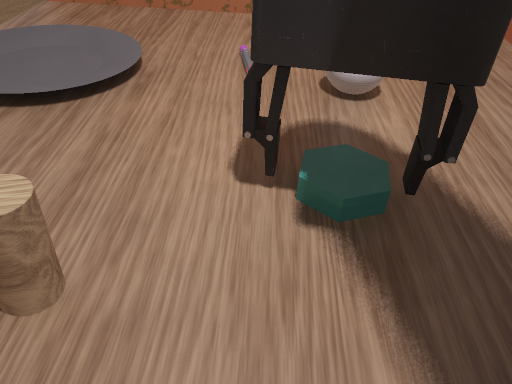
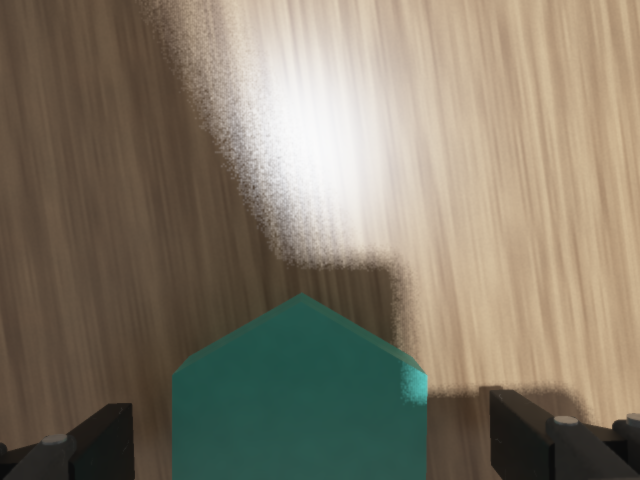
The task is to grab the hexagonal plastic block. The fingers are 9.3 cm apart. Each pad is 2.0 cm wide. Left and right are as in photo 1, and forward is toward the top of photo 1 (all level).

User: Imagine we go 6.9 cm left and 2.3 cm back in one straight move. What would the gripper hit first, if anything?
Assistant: The hexagonal plastic block
